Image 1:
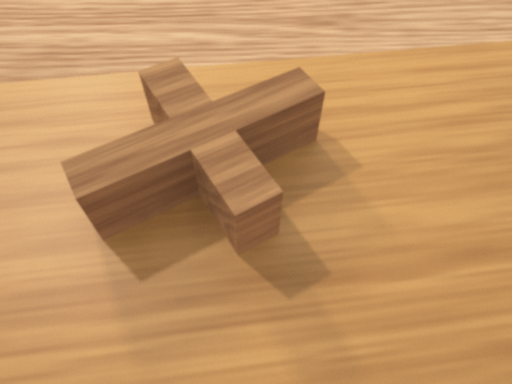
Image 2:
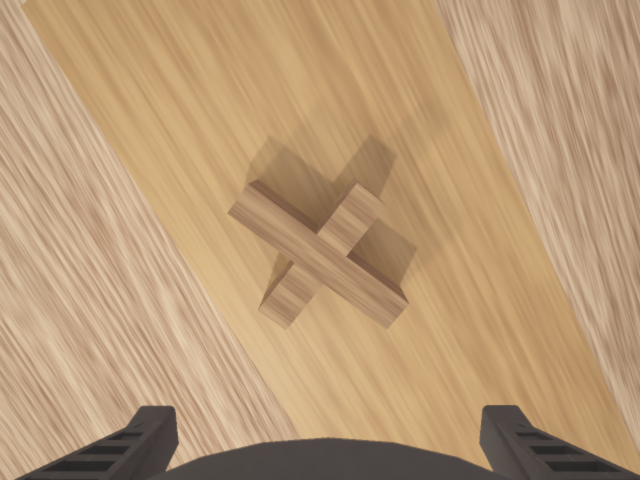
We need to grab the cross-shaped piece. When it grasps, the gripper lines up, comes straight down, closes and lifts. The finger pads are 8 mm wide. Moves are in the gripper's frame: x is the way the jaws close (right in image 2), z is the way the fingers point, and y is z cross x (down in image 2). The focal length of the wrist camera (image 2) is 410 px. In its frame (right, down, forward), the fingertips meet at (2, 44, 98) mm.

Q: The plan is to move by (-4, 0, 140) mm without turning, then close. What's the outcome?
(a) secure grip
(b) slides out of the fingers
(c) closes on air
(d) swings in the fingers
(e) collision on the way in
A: c

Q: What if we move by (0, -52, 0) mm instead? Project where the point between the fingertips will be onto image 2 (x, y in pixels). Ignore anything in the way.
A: (326, 209)

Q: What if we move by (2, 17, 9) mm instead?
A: (335, 457)

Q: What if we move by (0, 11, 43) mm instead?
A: (327, 369)

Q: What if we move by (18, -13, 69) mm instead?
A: (372, 280)

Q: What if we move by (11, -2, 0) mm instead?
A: (375, 418)

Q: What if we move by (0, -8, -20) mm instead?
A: (328, 460)

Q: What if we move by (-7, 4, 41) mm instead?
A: (307, 353)

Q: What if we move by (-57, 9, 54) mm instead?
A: (176, 350)
